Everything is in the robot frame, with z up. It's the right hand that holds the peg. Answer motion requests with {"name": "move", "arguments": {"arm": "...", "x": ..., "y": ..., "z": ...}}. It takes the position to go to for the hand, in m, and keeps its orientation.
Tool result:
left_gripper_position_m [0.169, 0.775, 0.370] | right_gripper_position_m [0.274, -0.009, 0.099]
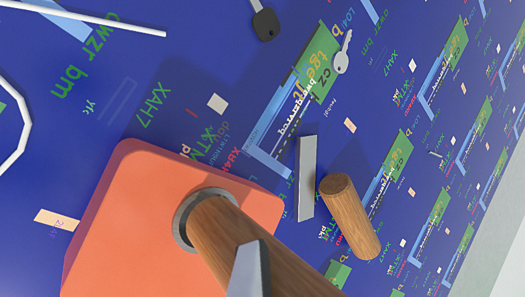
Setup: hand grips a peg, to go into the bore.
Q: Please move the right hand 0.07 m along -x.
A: {"name": "move", "arguments": {"arm": "right", "x": 0.204, "y": -0.009, "z": 0.099}}

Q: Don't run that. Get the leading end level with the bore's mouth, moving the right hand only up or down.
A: {"name": "move", "arguments": {"arm": "right", "x": 0.274, "y": -0.009, "z": 0.098}}
